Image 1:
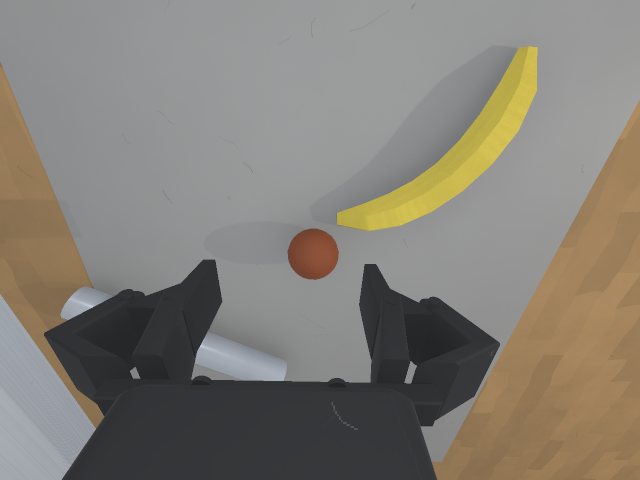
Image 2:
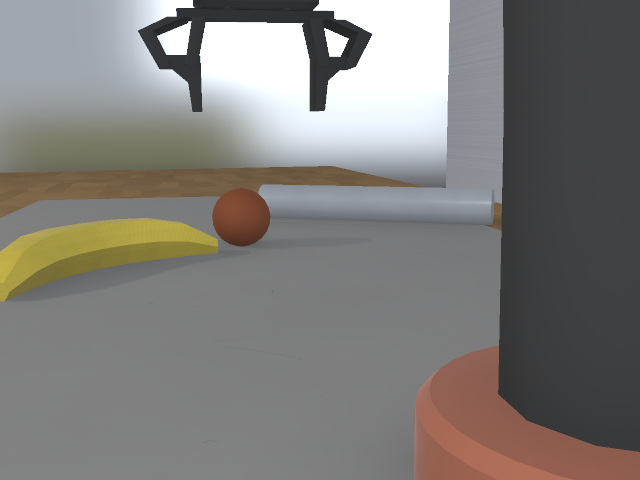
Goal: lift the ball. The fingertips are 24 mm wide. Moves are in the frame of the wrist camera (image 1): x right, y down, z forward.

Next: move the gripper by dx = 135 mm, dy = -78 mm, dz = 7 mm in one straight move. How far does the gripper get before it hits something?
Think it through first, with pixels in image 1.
Path of the gripper's tip: (290, 283) to (567, 122)
Height above the table: 84 mm to 43 mm
Nothing is in the way.
Answer: All the way

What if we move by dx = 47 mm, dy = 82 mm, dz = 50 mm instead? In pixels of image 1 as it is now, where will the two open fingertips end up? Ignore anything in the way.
(320, 395) and (421, 397)

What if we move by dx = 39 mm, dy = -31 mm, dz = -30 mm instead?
(297, 206) and (483, 212)

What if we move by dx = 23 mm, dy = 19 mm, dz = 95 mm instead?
(290, 286) and (370, 288)

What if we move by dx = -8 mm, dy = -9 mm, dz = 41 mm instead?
(231, 256) and (338, 259)

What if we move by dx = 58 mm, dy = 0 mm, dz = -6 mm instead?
(345, 284) and (493, 287)

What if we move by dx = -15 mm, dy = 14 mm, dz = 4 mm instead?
(191, 310) and (329, 313)

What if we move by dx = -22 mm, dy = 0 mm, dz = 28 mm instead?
(198, 274) and (315, 277)

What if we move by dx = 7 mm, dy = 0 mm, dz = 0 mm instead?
(235, 281) and (377, 285)
